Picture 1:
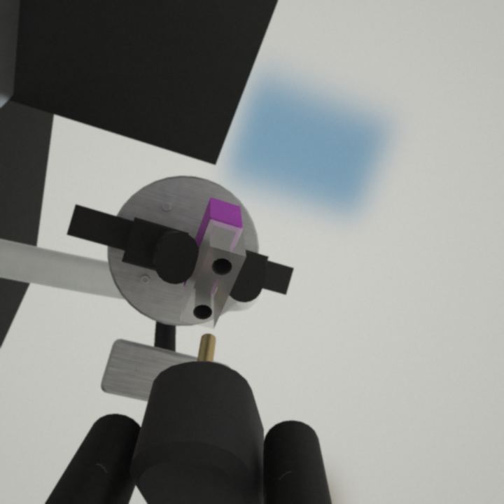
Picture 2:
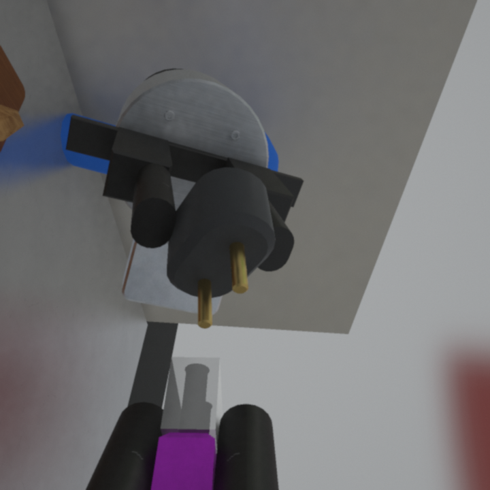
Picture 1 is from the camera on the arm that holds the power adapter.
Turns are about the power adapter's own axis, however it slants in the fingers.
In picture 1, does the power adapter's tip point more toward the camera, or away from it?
Away
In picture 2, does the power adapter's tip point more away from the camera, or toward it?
Toward
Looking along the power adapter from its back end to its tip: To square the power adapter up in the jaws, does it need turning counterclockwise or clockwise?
Clockwise
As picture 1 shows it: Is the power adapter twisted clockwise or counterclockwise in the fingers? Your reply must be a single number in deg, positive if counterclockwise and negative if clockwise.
13
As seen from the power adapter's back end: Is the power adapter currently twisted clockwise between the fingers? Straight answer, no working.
No
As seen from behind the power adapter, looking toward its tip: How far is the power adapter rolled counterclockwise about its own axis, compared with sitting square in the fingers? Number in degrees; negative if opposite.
13
